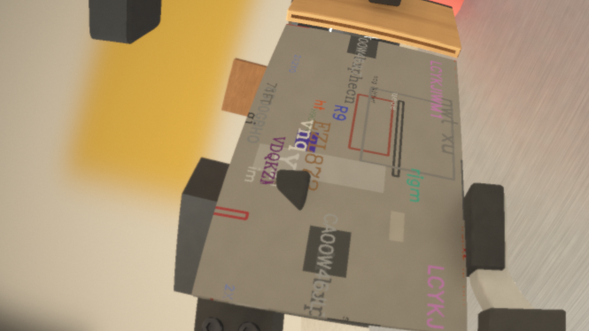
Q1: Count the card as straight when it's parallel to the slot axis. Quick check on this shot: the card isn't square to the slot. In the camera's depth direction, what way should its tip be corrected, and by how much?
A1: Away from the camera, 9°
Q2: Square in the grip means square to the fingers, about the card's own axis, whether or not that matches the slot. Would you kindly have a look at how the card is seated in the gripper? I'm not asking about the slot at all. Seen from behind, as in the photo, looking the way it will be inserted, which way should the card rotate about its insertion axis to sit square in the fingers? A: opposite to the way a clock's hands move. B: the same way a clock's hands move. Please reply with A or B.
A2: A
